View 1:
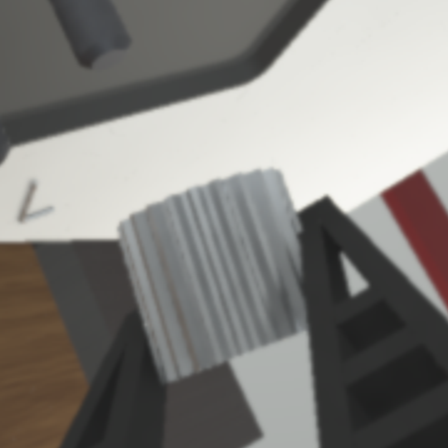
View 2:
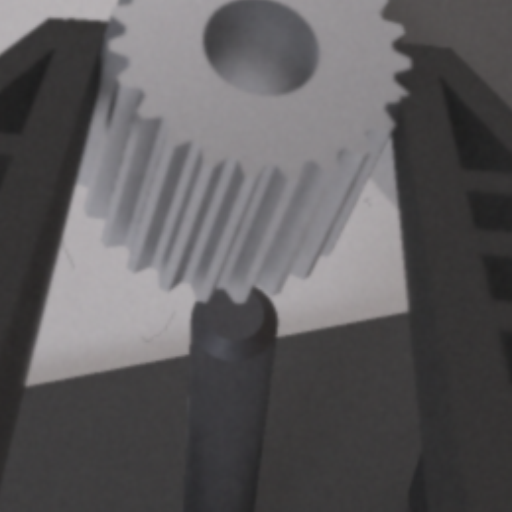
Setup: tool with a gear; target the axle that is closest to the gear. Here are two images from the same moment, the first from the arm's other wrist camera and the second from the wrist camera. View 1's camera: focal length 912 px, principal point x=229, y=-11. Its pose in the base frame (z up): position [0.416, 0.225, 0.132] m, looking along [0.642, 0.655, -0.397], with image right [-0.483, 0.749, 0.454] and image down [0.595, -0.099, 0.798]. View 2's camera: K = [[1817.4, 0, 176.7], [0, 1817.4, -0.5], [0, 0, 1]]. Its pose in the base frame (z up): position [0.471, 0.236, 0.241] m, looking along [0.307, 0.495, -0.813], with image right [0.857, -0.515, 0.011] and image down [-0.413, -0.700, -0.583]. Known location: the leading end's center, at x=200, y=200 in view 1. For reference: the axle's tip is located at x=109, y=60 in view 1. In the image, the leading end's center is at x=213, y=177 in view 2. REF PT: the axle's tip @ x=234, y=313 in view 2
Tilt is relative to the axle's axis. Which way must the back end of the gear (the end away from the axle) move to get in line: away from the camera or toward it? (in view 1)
Toward it
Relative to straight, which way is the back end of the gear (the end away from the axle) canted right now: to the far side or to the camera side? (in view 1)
Far side
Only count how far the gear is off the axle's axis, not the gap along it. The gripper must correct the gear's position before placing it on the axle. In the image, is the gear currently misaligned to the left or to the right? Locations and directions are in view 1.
To the right
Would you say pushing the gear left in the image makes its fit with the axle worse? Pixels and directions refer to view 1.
No
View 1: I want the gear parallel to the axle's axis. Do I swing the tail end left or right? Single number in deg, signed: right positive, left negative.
+8
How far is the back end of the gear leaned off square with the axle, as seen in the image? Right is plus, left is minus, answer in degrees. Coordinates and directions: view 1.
-8°
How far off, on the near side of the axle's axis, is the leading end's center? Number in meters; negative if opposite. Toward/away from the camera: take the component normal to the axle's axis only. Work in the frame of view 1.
+0.0003
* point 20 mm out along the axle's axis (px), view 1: x=166, y=177
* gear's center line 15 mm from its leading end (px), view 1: x=235, y=308
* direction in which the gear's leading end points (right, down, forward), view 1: [-0.33, -0.88, 0.36]
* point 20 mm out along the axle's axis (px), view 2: x=243, y=214
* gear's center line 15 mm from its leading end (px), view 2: x=247, y=84
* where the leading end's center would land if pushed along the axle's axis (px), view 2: x=206, y=306
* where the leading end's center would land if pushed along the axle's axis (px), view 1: x=126, y=50
